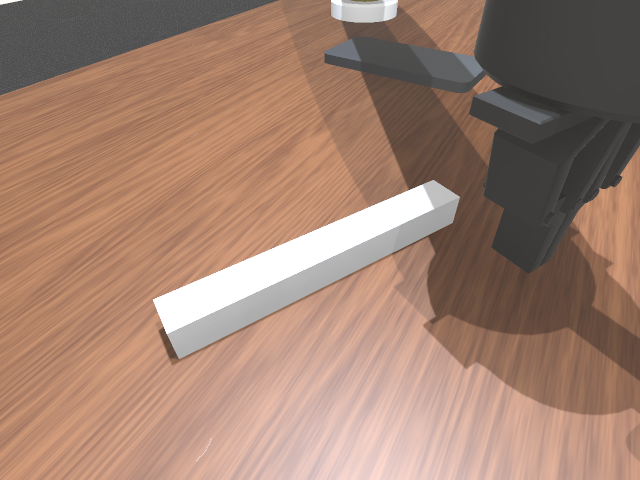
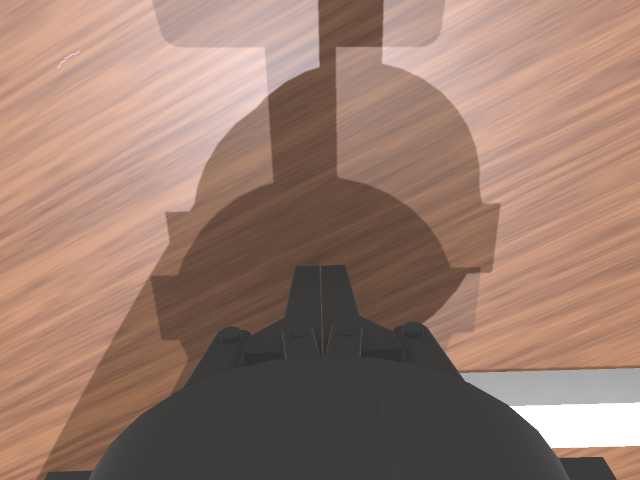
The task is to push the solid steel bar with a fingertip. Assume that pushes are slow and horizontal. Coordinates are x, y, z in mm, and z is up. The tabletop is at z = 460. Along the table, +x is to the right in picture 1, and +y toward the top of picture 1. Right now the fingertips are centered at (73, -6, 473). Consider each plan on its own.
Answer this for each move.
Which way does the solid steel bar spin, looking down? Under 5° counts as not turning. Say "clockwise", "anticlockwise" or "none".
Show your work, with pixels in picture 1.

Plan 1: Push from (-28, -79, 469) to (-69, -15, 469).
Center of mass: (326, 255)
Path: (275, 428) to (193, 276)
Looking along the push, its line passes 56 mm left of the center of mass.
Pushing on the left turns it clockwise.
Answer: clockwise

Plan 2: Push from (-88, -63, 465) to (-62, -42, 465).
Center of mass: (326, 255)
Path: (110, 386) to (197, 335)
The line of the push goes through the center of mass.
That leaves almost no lever to turn it.
Answer: none
